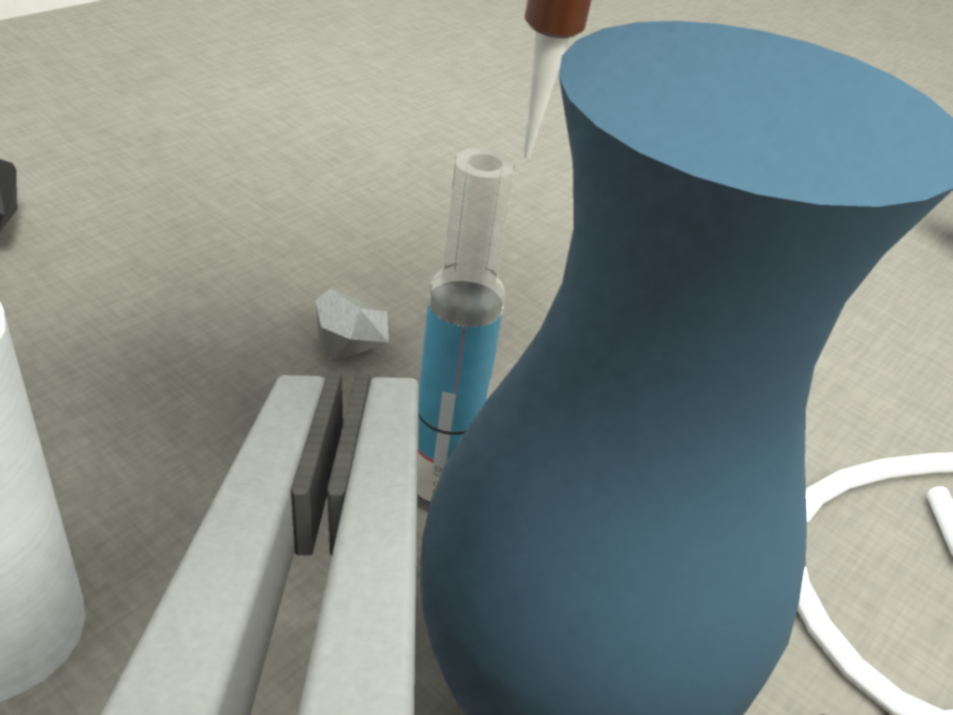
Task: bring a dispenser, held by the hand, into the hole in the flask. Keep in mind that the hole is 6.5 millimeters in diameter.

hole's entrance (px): (485, 162)
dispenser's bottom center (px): (526, 156)
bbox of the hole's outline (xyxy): [467, 154, 502, 171]
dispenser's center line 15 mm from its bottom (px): (542, 80)
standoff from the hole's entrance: 3.2 mm
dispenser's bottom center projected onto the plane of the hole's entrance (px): (523, 172)
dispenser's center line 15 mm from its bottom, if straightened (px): (539, 78)

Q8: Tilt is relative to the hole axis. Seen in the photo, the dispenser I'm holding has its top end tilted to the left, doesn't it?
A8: No

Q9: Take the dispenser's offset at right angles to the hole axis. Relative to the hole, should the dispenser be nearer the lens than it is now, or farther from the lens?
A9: Farther

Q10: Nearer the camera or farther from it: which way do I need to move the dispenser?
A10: Farther from it.
